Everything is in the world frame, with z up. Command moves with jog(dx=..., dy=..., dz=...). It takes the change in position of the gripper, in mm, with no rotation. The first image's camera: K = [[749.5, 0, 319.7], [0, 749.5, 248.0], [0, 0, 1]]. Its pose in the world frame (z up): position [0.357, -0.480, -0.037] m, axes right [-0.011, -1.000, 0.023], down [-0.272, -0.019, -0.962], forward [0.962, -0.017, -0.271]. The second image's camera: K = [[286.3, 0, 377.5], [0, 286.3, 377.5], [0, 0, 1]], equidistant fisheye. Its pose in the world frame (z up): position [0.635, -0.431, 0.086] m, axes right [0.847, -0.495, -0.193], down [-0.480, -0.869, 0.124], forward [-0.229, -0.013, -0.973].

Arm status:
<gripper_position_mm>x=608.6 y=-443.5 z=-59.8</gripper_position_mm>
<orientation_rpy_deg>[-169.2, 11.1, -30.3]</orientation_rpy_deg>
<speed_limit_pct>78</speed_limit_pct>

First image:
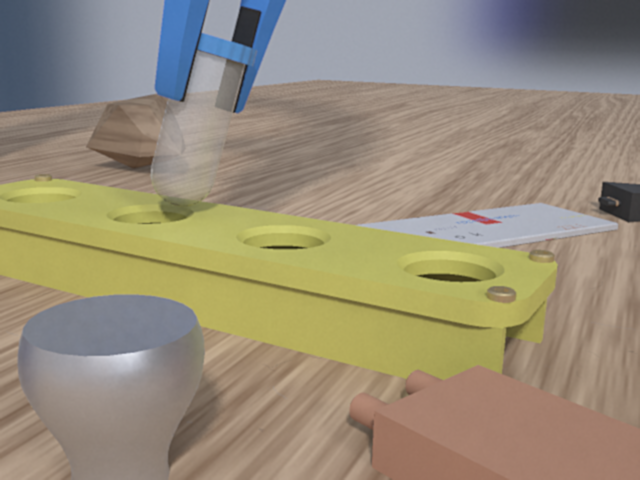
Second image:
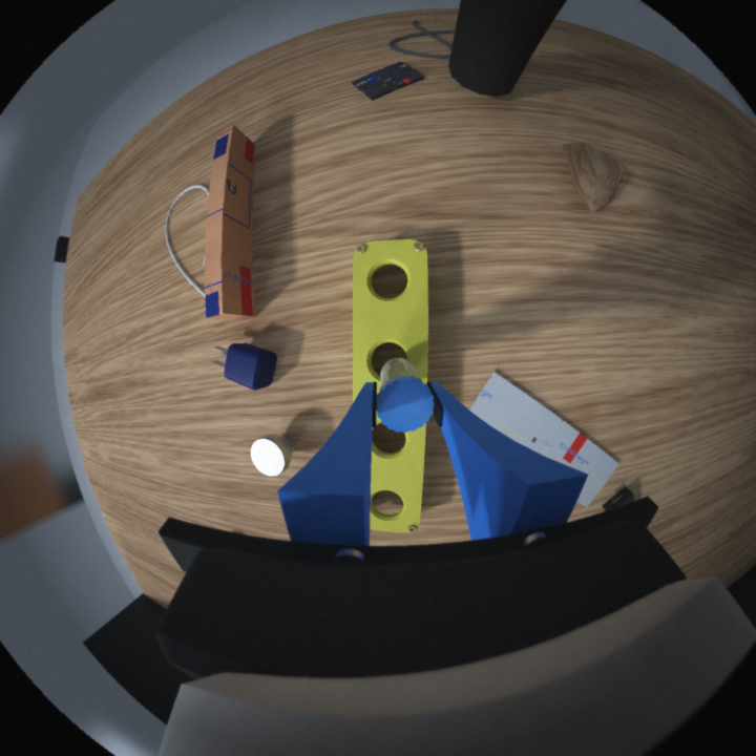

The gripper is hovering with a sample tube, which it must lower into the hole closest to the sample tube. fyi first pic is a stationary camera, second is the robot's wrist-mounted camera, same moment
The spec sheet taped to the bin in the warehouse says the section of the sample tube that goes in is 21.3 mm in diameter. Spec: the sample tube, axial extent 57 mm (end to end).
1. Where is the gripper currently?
x=608.6 y=-443.5 z=-59.8
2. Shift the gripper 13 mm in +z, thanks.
jog(dx=0.0, dy=0.0, dz=13.0)
